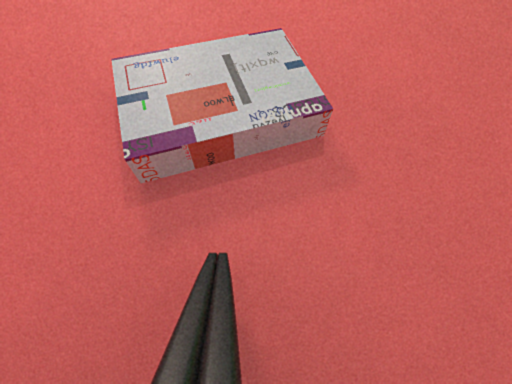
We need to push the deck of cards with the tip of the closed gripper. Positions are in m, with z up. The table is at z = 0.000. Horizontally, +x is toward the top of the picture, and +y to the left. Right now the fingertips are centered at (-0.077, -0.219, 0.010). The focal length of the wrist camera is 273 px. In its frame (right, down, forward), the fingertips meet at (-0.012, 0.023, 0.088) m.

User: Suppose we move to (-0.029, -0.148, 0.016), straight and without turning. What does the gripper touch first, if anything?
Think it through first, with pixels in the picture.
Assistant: Path of the gripper's tip: (219, 264) to (40, 136)
Height above the table: 0.010 m to 0.016 m
Nothing is in the way.
Answer: Nothing

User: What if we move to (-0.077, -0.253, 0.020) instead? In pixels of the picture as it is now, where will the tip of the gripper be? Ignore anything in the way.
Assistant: (331, 256)
